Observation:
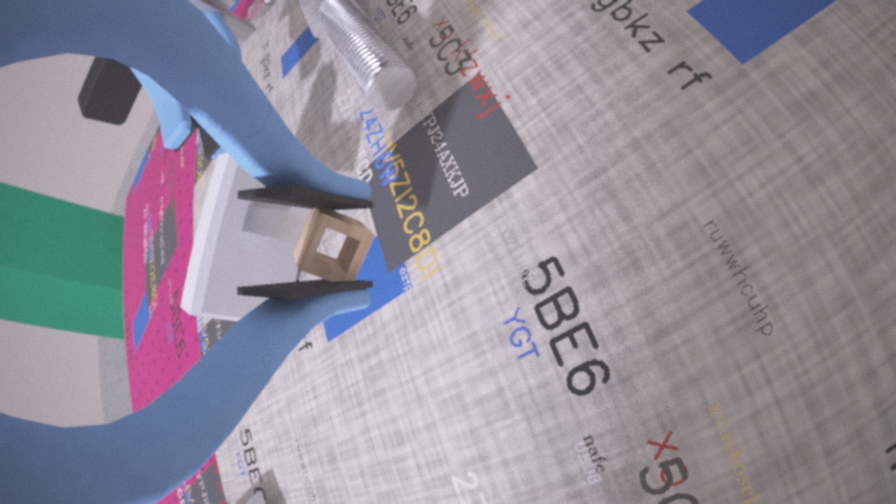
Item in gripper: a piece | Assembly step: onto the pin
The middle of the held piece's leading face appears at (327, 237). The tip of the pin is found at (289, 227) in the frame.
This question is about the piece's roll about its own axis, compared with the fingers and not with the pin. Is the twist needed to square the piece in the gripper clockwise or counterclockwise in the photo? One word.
counterclockwise
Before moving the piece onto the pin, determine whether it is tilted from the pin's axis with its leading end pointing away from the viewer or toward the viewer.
away
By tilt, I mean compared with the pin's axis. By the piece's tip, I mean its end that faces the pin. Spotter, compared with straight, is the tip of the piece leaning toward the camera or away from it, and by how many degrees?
Away from the camera, 24.1°
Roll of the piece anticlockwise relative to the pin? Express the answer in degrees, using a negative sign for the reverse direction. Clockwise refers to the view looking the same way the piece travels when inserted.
-2.6
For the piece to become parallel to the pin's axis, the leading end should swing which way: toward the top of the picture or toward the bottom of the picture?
down
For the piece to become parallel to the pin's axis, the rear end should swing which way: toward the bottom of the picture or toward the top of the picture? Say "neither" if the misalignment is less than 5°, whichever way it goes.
up
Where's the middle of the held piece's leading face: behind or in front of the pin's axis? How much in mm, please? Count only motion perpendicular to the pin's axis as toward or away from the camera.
in front, 2.0 mm
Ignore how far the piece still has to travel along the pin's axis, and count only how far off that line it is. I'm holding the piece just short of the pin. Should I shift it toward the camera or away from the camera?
I should shift it away from the camera.
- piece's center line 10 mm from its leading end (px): (333, 247)
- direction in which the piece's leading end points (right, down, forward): [-0.42, -0.30, 0.86]
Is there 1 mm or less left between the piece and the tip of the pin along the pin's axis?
no
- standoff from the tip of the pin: 26.1 mm
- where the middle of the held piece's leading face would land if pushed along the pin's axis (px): (284, 228)
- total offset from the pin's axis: 2.1 mm
